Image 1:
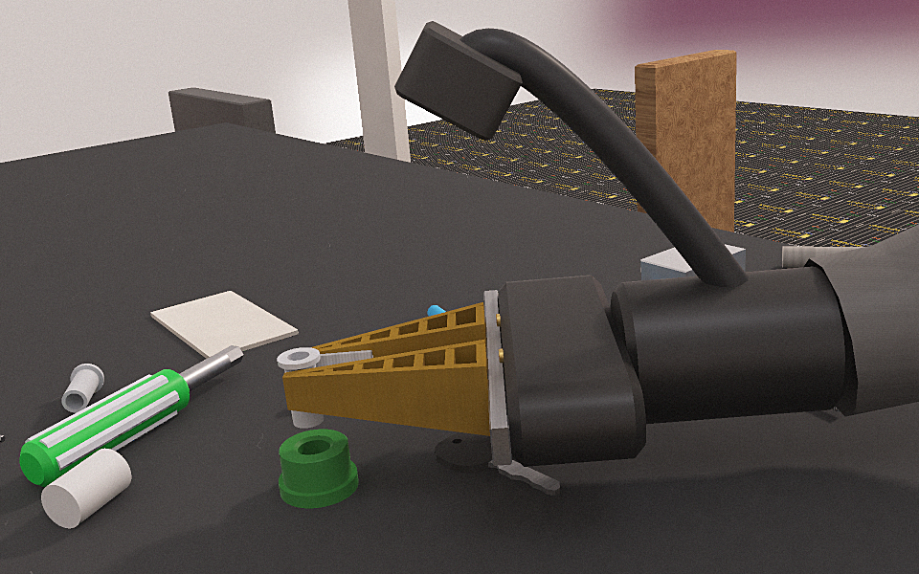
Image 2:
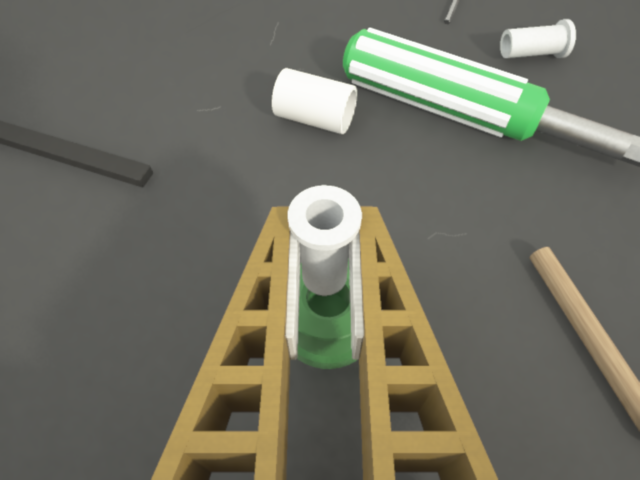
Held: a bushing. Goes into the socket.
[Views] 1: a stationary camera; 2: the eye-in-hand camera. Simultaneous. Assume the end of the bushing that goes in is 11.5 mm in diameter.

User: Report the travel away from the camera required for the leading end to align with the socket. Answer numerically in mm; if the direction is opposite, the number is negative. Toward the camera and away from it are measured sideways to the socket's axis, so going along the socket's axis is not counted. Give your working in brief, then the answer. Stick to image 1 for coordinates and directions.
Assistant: Image 1: leading end at [308, 420], socket at [313, 444]
Image 2: leading end at [324, 275], socket at [328, 294]
Let g be the gap along the axis, d the offset away from image 1's camera, and s the offset to the right in image 1
s ≈ -0.5 mm
In image 1 it looks 9.1 mm out along the axis: 0.89 g + 0.46 d = 9.1
In image 2 it looks -1.0 mm across the axis (right is positive): 0.97 d + 0.24 s = -1.0
Solving: g = 10.7 mm, d = -0.9 mm
Answer: 0.9
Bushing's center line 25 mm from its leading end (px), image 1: [298, 359]
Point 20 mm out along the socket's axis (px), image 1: [306, 397]
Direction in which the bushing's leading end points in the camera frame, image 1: [0.09, 0.94, 0.33]
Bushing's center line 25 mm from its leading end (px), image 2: [324, 218]
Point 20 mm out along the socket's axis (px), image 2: [329, 258]
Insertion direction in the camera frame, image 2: [0.00, 0.53, 0.85]
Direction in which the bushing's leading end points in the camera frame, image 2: [0.00, 0.54, 0.84]
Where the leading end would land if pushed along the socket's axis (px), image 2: [324, 293]
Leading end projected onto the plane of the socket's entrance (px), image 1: [312, 446]
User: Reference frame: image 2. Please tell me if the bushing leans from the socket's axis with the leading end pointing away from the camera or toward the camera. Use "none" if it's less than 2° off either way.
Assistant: none
